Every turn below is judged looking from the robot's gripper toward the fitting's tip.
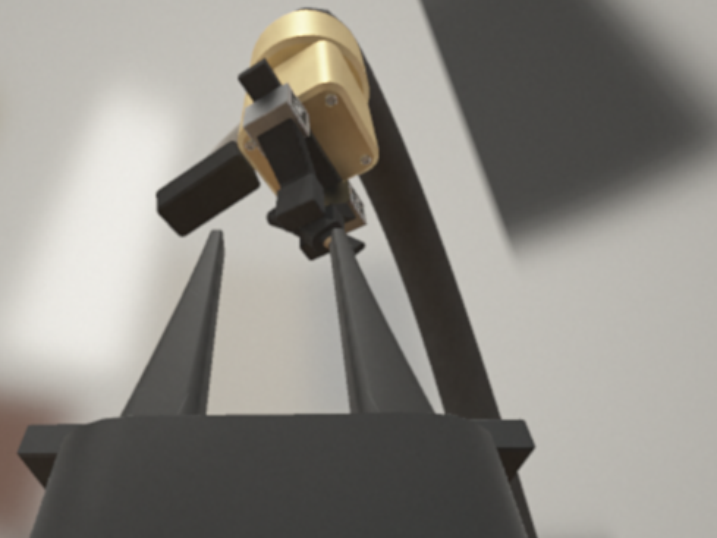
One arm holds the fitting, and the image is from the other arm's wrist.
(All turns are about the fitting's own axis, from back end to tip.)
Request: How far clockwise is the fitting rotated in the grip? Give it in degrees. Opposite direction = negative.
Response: -13.0
